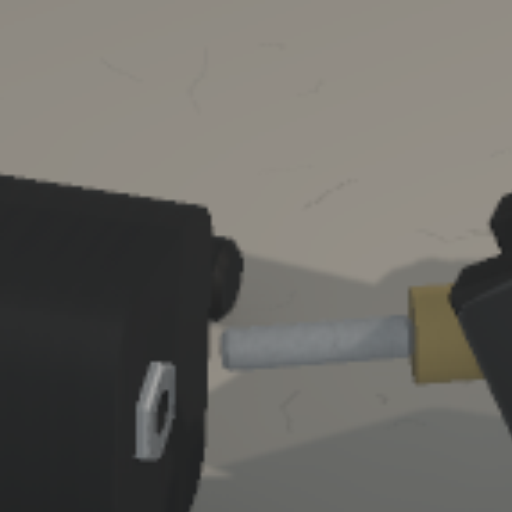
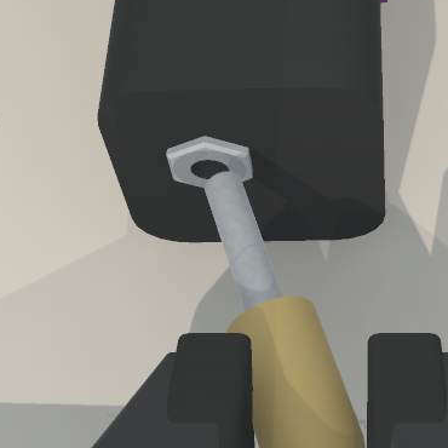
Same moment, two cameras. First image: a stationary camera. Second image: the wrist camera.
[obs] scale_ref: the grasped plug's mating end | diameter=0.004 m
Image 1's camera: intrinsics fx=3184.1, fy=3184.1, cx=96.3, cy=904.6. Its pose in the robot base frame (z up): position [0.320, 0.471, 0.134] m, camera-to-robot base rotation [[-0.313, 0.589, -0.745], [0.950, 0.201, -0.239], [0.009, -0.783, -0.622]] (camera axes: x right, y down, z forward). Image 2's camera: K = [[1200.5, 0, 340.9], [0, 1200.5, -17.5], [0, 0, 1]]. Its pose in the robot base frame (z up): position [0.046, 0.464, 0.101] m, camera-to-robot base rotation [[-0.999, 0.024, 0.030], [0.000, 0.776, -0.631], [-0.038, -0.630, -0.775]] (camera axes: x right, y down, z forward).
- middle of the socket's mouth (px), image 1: (161, 412)
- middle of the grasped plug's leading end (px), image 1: (221, 350)
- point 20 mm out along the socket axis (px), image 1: (366, 447)
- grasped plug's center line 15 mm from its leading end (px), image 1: (380, 338)
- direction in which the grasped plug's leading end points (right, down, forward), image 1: [-1.00, 0.07, 0.02]
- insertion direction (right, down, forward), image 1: [-0.95, -0.20, 0.24]
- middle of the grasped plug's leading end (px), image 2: (221, 179)
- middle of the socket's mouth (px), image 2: (209, 169)
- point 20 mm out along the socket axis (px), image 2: (196, 339)
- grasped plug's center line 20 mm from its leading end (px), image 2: (277, 342)
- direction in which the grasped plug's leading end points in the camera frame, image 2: [-0.33, -0.67, 0.66]
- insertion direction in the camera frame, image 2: [0.00, -0.78, 0.63]
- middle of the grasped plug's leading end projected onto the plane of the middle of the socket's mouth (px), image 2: (224, 140)
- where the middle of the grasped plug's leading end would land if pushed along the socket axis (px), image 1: (170, 342)
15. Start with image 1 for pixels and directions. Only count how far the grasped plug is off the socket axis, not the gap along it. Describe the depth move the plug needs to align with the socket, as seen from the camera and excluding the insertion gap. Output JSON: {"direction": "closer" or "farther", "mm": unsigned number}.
{"direction": "farther", "mm": 1.1}
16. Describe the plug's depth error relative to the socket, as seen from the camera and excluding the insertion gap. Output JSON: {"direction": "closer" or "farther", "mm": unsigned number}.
{"direction": "closer", "mm": 1.1}
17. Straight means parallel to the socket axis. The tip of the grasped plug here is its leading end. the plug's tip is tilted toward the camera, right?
yes
